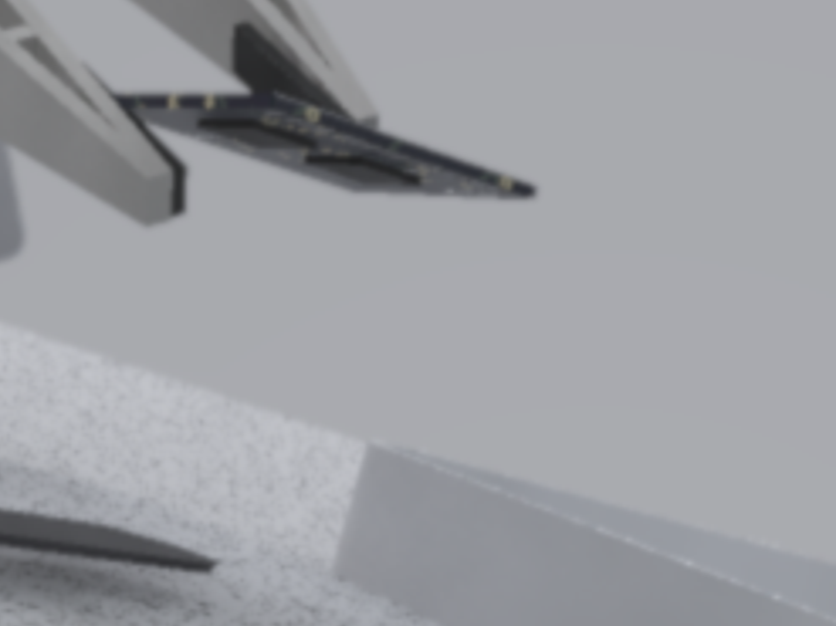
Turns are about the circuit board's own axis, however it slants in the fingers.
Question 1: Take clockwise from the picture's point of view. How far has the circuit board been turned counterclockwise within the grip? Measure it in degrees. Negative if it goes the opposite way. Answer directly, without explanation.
-29
